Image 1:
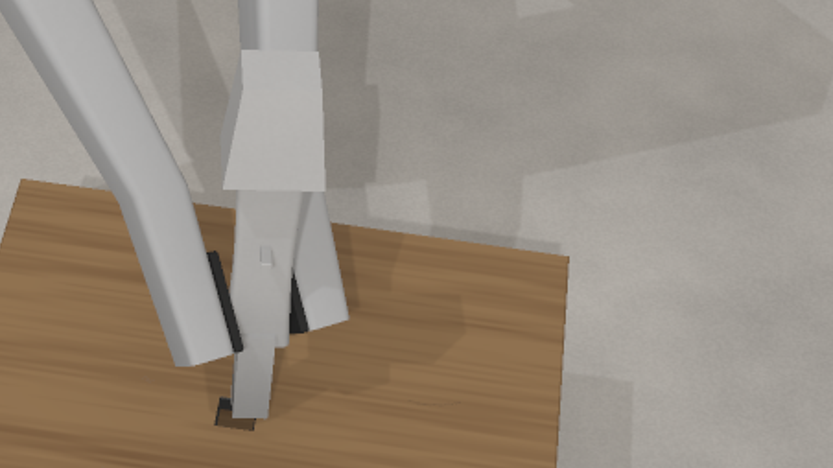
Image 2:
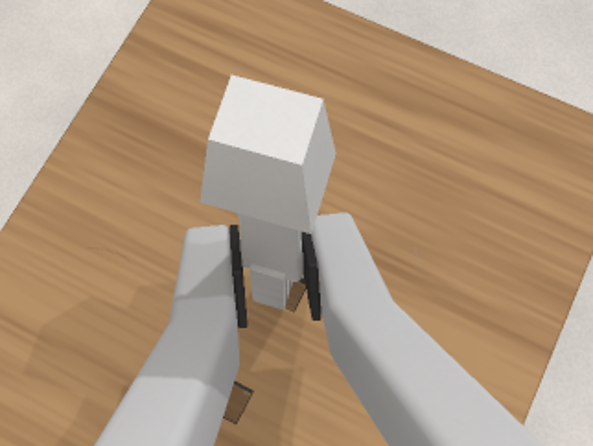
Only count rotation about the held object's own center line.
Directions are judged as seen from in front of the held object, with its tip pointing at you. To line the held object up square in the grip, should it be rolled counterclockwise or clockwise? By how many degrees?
clockwise, 23°

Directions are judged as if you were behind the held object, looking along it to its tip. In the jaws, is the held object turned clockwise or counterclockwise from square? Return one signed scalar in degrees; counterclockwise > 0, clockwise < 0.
-23

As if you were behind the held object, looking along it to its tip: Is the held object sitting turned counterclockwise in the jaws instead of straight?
no
